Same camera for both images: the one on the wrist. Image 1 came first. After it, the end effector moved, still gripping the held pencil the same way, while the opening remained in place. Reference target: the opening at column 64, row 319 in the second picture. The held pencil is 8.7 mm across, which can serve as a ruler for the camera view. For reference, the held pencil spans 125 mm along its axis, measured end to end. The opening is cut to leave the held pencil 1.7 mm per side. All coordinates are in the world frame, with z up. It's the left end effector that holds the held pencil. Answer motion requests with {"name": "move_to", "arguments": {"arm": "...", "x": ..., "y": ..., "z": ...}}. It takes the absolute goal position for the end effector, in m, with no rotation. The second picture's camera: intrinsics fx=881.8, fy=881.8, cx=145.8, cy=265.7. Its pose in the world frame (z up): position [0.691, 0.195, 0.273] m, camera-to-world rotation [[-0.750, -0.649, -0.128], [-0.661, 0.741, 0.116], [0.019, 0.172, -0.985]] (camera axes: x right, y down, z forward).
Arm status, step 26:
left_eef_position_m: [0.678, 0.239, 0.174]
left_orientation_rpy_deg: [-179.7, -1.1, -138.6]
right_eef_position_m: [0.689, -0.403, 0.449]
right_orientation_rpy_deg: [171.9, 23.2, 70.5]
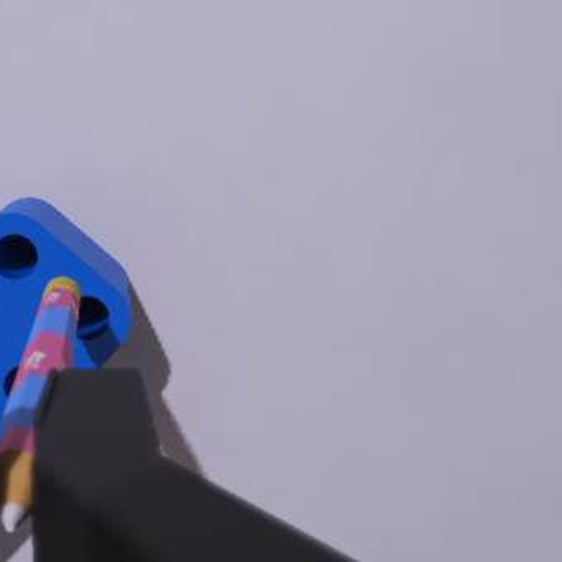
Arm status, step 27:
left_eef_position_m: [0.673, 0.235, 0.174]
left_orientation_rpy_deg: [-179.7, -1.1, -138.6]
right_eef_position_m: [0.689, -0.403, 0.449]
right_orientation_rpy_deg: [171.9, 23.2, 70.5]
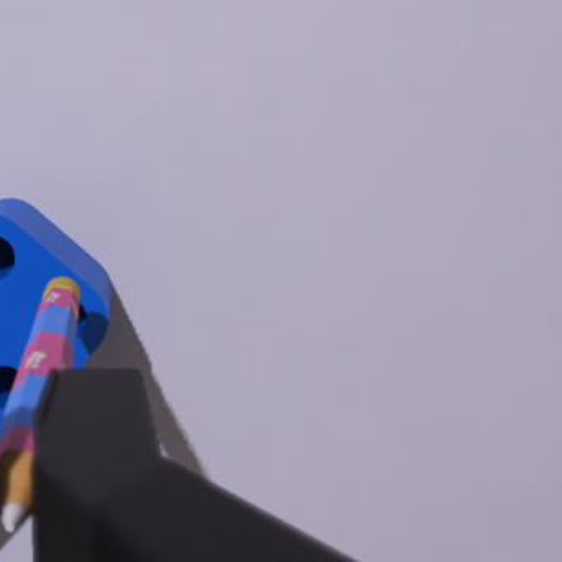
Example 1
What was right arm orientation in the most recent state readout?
[171.9, 23.2, 70.5]
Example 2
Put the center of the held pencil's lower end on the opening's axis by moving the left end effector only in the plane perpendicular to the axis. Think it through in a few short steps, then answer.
Now at [0.673, 0.235, 0.174]
Move by [-0.006, 0.009, 0.000]
x: 0.673 - 0.006 = 0.667
y: 0.235 + 0.009 = 0.244
z: 0.174 + 0.000 = 0.174
=> {"name": "move_to", "arguments": {"arm": "left", "x": 0.667, "y": 0.244, "z": 0.174}}
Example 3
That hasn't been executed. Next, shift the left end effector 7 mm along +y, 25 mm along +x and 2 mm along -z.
{"name": "move_to", "arguments": {"arm": "left", "x": 0.698, "y": 0.242, "z": 0.172}}
